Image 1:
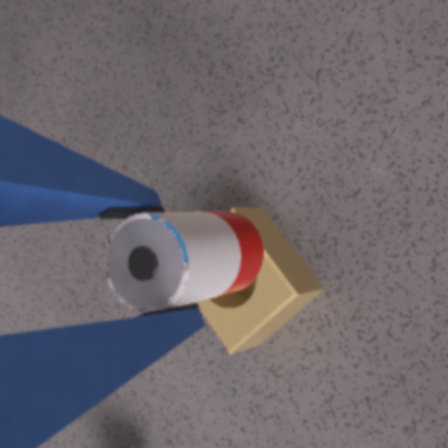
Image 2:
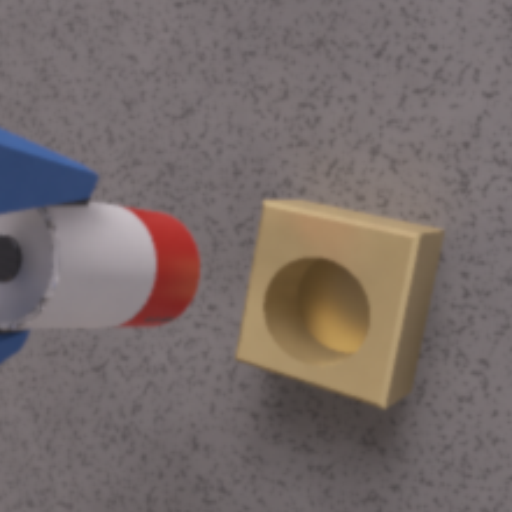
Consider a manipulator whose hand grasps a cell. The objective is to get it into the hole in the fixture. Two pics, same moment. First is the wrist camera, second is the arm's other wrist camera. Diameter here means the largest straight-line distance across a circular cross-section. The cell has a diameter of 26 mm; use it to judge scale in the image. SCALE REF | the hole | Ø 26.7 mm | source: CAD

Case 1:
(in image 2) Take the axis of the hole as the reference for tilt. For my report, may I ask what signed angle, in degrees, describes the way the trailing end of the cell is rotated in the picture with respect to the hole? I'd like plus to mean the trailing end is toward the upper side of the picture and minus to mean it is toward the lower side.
+7°

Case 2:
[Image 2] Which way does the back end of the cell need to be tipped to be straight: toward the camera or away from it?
The back end needs to be tipped toward the camera.

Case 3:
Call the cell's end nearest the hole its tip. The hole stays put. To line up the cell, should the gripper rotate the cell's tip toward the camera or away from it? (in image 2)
Rotate the tip 2° away from the camera.

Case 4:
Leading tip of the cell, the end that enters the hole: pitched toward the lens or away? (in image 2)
Toward the lens

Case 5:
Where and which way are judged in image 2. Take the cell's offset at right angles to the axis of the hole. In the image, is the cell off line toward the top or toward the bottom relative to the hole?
Toward the top

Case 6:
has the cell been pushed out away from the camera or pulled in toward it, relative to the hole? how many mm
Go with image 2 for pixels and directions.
pushed out away from the camera, 20.3 mm
